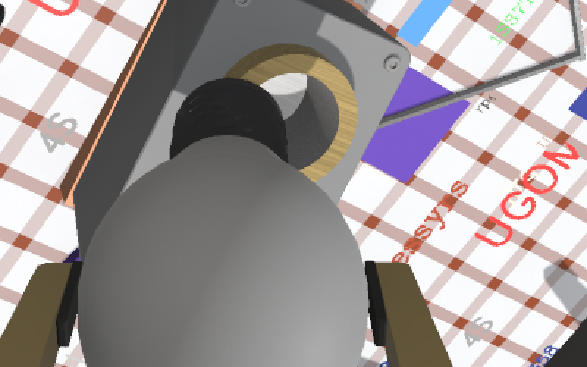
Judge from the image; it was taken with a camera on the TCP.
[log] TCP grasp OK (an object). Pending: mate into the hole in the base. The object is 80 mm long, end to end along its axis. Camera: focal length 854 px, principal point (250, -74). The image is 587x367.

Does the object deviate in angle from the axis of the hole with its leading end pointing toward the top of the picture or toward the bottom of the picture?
up

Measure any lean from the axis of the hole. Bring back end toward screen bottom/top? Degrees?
Toward screen top, 4.9°

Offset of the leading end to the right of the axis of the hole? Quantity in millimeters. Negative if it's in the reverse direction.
-18.1

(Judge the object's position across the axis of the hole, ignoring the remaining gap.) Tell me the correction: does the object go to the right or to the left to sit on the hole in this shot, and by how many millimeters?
To the right, 18.1 millimeters

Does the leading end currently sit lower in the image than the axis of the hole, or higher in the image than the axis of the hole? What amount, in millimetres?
higher, 7.3 mm

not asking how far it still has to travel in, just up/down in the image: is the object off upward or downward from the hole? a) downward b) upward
b

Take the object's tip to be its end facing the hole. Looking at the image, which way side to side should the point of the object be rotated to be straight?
Left

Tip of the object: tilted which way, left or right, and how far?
14.4° to the right

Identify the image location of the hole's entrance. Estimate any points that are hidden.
(288, 123)

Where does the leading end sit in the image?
(230, 125)

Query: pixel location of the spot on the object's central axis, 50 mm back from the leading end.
(224, 273)

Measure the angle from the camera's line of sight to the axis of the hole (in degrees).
30.2°

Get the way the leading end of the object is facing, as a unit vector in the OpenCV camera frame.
[0.00, -0.29, 0.96]

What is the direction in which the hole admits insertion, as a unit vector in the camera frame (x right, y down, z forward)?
[-0.25, -0.20, 0.95]

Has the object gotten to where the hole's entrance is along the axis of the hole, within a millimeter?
no

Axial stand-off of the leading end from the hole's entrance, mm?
12.2 mm

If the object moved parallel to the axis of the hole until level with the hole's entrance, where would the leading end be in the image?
(218, 104)

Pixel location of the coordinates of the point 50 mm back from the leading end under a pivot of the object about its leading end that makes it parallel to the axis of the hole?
(295, 246)
